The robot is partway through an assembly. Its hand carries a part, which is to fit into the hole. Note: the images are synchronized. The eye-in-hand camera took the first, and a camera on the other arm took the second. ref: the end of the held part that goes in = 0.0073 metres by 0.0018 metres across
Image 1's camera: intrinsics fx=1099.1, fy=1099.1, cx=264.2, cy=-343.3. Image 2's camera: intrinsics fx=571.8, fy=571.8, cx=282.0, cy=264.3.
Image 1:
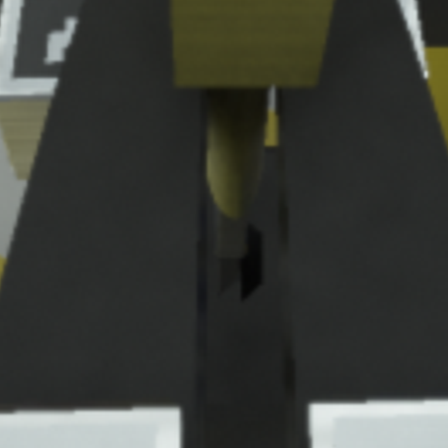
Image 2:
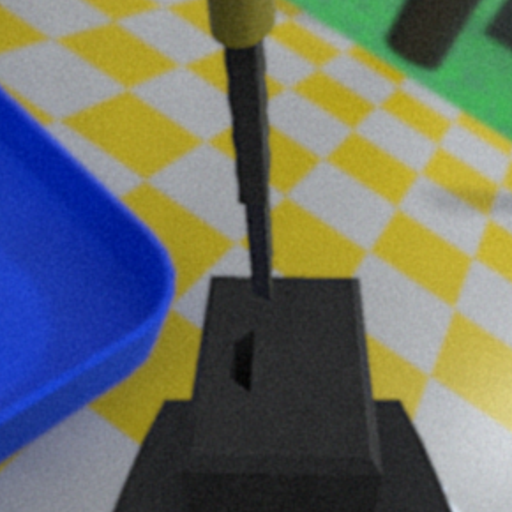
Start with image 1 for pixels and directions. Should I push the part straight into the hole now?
No. Swing the part's back end 2° left and 3° away from the camera, pivoting on its tip. Shift the part 0.23 cm right and 0.31 cm away from the camera. Then guide it straight in.
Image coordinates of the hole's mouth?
[251, 257]
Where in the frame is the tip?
[227, 254]
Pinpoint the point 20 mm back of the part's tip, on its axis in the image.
[233, 165]
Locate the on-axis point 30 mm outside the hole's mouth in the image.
[251, 109]
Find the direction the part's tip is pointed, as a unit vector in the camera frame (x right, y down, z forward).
[-0.04, 0.73, 0.68]
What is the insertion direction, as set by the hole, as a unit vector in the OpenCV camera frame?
[-0.01, 0.76, 0.65]
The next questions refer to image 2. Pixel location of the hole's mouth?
[241, 359]
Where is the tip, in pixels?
[263, 277]
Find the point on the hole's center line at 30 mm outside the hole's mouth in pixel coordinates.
[220, 86]
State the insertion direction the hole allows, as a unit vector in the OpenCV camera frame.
[0.00, 0.73, 0.68]
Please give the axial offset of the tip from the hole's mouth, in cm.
0.88
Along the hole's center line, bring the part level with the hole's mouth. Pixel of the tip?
[264, 336]
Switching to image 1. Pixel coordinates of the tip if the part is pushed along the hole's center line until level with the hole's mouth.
[229, 291]
